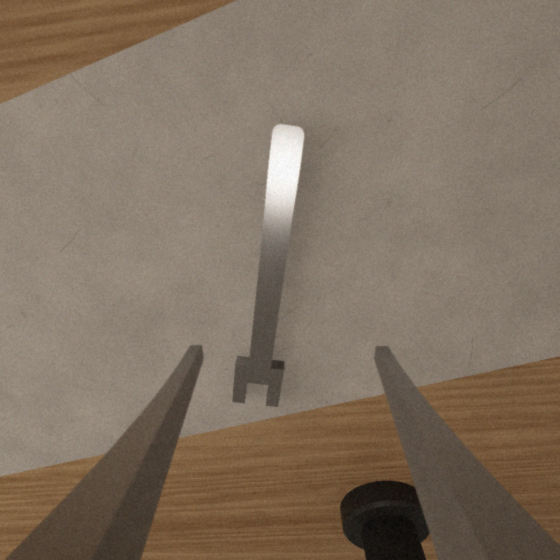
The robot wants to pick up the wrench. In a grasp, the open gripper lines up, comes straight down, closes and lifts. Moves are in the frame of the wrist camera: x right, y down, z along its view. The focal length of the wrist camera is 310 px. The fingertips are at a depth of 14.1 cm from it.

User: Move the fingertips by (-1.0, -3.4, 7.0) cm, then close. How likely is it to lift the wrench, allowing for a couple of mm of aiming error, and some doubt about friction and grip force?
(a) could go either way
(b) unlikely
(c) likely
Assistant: c

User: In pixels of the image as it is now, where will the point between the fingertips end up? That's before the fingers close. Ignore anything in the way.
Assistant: (270, 277)
